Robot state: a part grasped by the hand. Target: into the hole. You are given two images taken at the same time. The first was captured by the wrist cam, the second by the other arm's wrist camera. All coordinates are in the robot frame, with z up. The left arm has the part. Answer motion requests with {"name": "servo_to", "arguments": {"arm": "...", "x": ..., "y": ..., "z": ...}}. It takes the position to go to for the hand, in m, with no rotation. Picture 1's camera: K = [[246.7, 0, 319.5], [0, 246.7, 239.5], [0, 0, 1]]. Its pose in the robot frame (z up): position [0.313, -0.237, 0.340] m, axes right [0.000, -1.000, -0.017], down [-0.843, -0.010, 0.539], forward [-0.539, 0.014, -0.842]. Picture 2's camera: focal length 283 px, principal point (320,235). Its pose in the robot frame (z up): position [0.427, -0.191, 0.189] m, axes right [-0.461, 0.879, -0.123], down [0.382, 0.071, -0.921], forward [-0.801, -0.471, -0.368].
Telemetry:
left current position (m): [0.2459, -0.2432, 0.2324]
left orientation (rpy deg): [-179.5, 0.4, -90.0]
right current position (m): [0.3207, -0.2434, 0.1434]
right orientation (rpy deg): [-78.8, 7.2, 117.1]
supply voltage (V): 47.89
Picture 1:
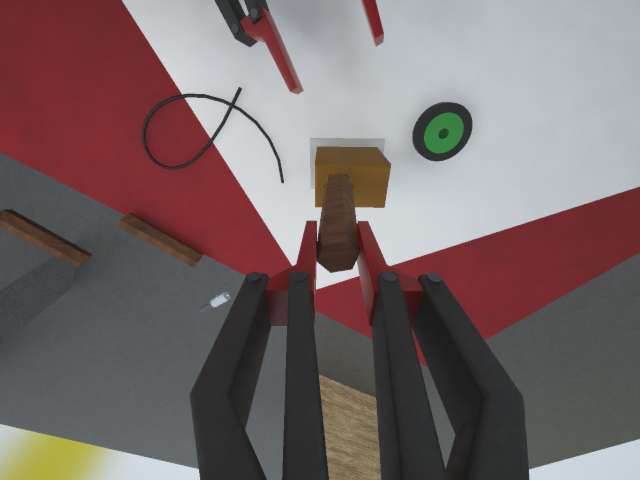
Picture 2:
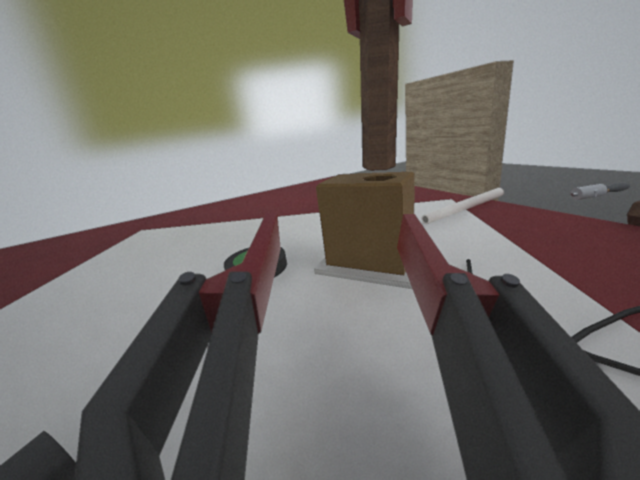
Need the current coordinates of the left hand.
[0.2459, -0.2432, 0.2324]
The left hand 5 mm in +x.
{"name": "servo_to", "arguments": {"arm": "left", "x": 0.2509, "y": -0.2432, "z": 0.2324}}
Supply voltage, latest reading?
47.89 V
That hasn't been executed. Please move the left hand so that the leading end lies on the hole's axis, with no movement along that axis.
{"name": "servo_to", "arguments": {"arm": "left", "x": 0.2420, "y": -0.2443, "z": 0.2324}}
